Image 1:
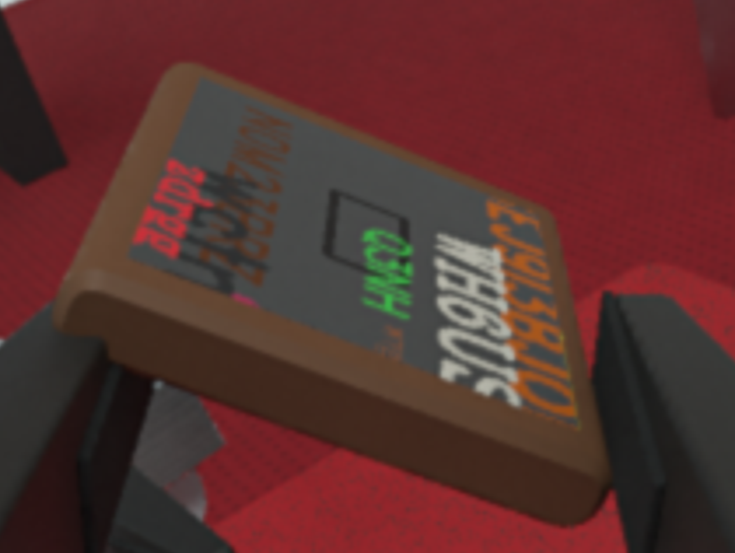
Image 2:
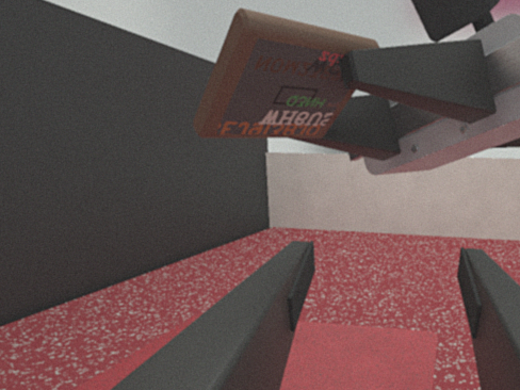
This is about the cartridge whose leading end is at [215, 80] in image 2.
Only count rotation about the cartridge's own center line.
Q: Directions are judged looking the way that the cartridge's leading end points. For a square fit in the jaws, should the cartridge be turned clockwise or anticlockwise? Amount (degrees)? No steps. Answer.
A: Anticlockwise, 21°
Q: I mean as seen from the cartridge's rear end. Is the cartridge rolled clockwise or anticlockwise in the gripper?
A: Clockwise
